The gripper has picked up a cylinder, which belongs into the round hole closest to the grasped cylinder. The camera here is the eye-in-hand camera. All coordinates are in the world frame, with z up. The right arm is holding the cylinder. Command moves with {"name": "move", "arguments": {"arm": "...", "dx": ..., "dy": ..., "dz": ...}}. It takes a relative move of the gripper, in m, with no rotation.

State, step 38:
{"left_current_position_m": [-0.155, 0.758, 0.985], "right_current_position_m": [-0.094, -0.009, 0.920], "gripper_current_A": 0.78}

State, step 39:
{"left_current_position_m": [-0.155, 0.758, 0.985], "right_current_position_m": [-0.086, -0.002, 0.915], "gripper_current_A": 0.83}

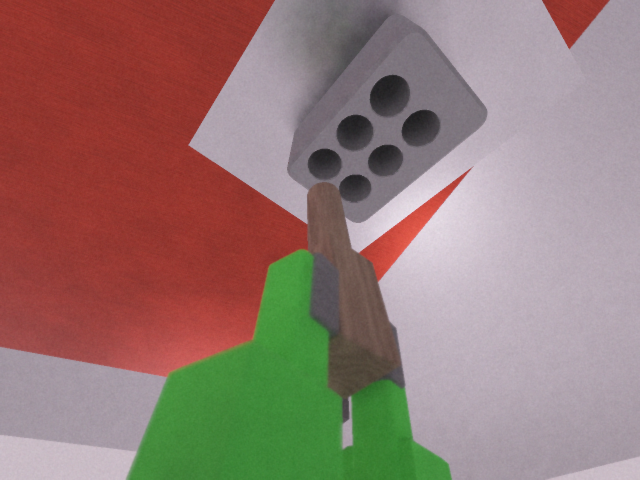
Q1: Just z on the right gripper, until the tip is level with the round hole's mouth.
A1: {"name": "move", "arguments": {"arm": "right", "dx": 0.000, "dy": 0.000, "dz": -0.031}}
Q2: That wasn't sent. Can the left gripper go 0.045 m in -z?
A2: {"name": "move", "arguments": {"arm": "left", "dx": 0.000, "dy": 0.000, "dz": -0.045}}
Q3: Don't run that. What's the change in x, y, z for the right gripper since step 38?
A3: [0.008, 0.007, -0.005]
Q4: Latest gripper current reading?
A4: 0.83 A
